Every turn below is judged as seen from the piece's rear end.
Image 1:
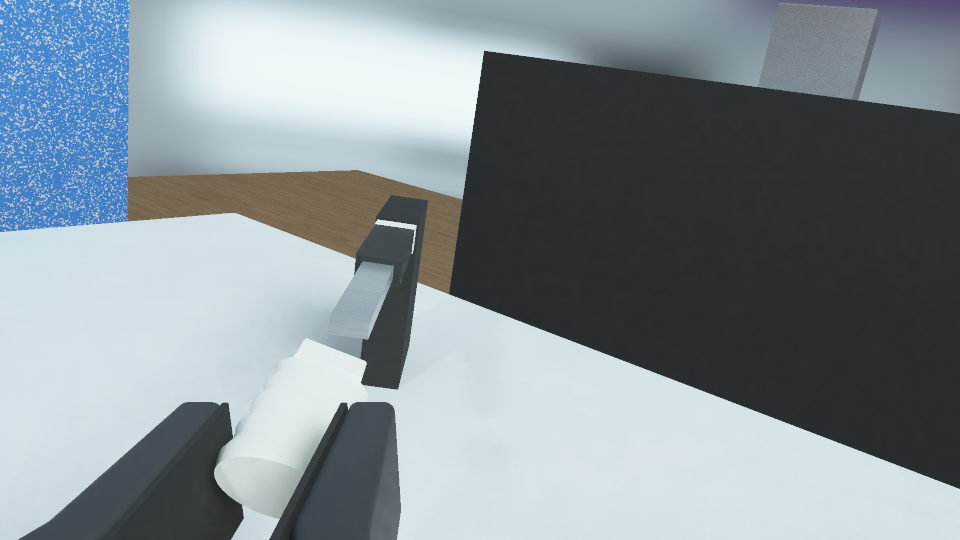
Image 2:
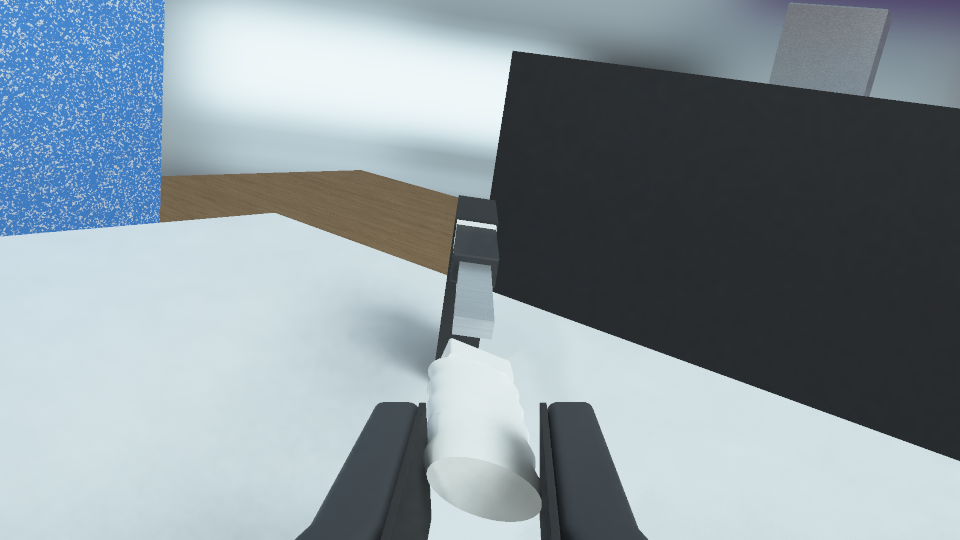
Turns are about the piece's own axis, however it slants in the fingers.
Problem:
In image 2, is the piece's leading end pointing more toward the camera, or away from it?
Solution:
away
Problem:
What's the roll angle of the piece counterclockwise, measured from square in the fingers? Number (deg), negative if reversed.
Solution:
-25.0
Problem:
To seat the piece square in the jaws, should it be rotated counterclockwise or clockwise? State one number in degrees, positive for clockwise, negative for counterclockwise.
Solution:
-25.0
